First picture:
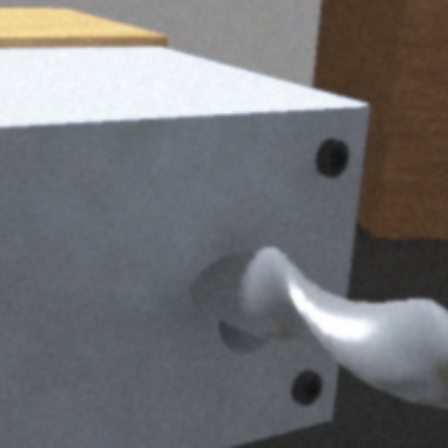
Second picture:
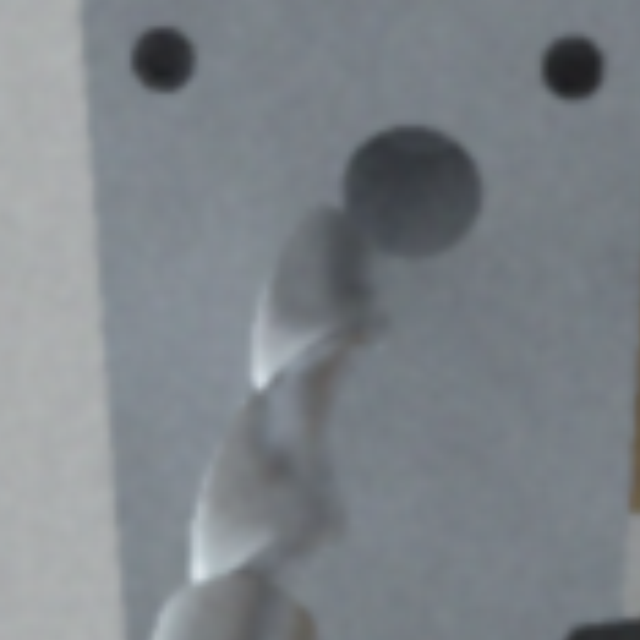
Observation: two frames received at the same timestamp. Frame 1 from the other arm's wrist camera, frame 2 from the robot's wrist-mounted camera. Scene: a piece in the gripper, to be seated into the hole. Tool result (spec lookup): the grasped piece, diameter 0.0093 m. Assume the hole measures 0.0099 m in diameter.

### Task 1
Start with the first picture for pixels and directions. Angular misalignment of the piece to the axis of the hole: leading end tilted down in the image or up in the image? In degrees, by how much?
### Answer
Down, 2 degrees
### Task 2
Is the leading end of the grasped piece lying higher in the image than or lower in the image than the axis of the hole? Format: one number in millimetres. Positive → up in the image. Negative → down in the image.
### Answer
2.2
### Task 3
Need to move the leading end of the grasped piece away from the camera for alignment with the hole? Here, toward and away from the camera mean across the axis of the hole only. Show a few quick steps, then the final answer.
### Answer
The first picture: leading end at (223, 276), hole at (252, 311)
The second picture: leading end at (341, 261), hole at (412, 193)
Let g be the gap along the axis, d the offset away from the first picture's camera, and s the offset downward in the first picture
s ≈ -2.2 mm
In the first picture it looks -4.4 mm out along the axis: 0.71 g + 0.7 d + 0.01 s = -4.4
In the second picture it looks 5.2 mm out along the axis: 0.38 g - 0.86 d + 0.33 s = 5.2
Solving: g = 0.4 mm, d = -6.7 mm
Final answer: Yes
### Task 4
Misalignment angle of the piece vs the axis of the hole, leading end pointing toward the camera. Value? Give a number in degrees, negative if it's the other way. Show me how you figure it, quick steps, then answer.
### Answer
If it were straight, the piece would be seen about 44° from end-on
It's seen about 38° from end-on
Its tail end leans 44 - 38 = 6° toward the camera, so its leading end points away from the camera
Final answer: -6
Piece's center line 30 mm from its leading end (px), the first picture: (413, 348)
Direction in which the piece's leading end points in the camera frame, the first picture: [-0.62, -0.31, 0.72]
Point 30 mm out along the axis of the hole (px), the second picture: (393, 390)
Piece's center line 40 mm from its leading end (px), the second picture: (252, 594)
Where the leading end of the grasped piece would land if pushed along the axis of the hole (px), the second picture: (342, 259)
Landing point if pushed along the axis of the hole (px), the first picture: (221, 275)
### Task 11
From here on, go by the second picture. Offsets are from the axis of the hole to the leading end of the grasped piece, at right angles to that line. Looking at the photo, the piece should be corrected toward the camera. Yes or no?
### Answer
Yes
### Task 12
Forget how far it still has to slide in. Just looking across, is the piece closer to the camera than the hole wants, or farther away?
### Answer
farther away
